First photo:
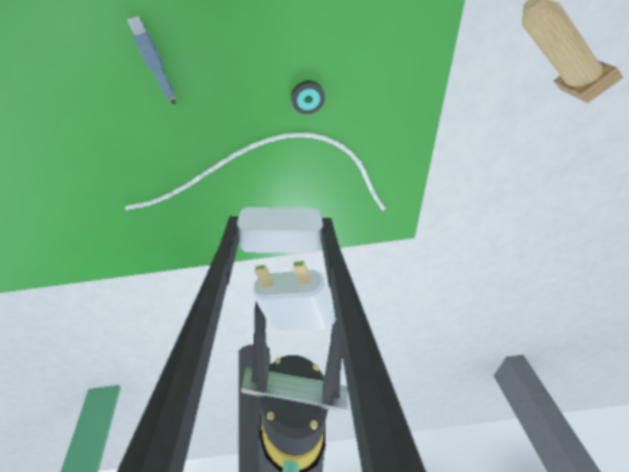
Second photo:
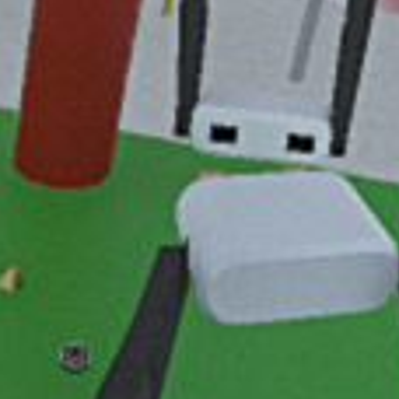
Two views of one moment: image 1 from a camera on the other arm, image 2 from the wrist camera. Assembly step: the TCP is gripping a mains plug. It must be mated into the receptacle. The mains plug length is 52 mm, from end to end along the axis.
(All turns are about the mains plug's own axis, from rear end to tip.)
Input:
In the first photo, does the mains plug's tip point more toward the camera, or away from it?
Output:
toward
